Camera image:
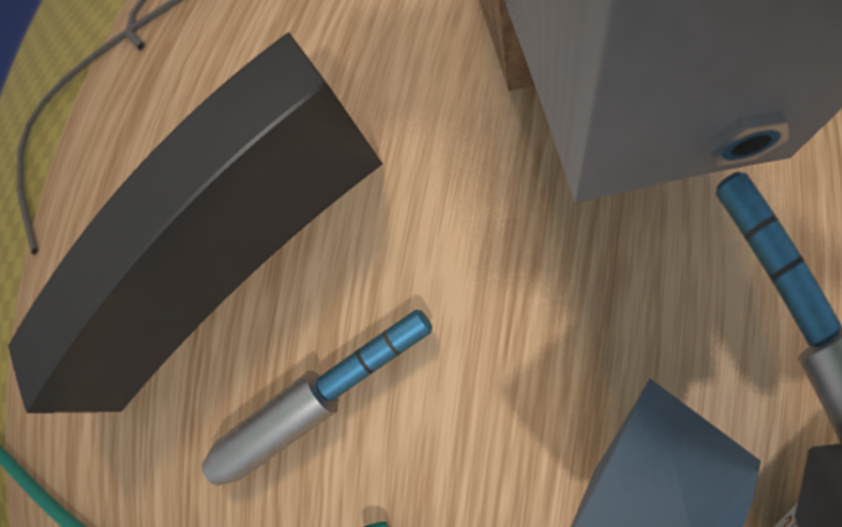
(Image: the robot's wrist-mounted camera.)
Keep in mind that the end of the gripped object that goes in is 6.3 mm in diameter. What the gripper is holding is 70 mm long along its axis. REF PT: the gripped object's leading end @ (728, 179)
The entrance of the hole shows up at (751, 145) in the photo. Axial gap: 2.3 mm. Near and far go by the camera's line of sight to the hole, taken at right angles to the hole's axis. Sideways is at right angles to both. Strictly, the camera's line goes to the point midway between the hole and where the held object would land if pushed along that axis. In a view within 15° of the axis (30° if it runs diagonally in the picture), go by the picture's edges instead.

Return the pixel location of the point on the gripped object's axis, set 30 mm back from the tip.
(827, 340)

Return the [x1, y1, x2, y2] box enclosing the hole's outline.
[730, 134, 772, 156]

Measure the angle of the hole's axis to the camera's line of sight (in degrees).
71°

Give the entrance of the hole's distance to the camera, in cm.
7.8 cm

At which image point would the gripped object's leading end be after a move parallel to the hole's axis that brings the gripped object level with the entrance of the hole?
(722, 166)

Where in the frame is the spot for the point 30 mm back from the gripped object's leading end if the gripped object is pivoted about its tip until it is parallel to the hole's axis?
(788, 359)

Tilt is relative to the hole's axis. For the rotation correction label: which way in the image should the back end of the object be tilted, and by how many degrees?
Left, 14°

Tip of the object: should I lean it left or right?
Right.

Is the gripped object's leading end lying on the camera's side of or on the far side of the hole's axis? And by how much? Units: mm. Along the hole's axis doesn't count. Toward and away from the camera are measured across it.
Far side, 5 mm
